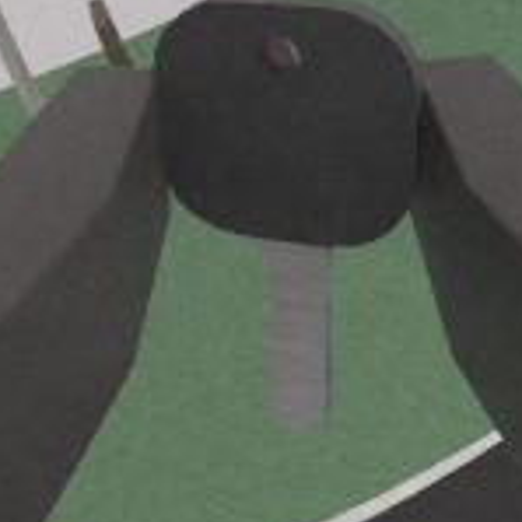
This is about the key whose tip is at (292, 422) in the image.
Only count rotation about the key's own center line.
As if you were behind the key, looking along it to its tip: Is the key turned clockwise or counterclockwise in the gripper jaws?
Clockwise
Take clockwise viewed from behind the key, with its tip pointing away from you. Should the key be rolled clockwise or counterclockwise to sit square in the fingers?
Counterclockwise
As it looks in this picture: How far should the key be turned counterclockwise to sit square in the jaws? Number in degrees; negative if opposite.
18
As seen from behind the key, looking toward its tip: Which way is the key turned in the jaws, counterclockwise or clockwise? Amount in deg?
18° clockwise
